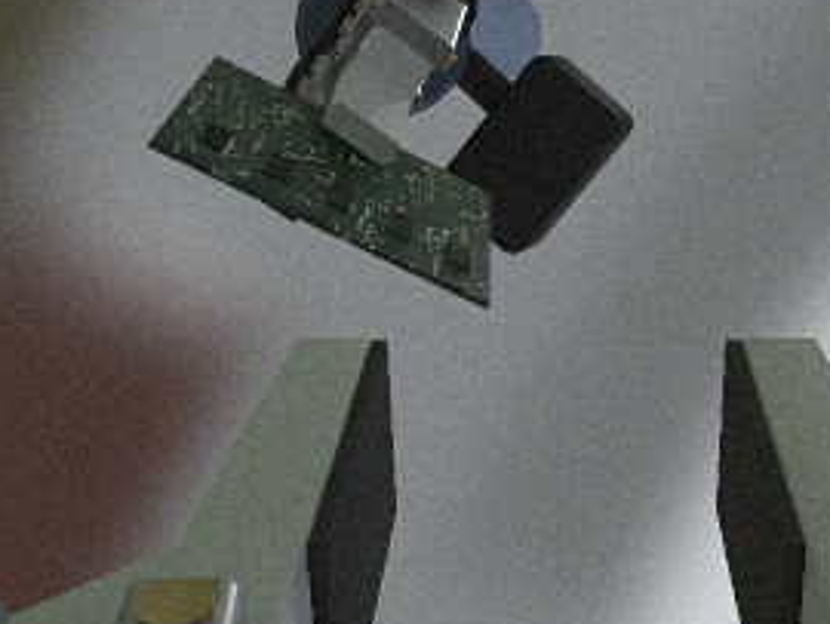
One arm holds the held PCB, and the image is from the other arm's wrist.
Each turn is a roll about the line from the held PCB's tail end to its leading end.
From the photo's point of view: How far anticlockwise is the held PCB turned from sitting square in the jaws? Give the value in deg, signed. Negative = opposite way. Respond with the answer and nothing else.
9
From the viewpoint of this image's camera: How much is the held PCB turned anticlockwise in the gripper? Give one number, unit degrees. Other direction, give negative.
9
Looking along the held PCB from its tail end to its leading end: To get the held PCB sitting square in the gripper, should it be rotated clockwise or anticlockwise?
Anticlockwise
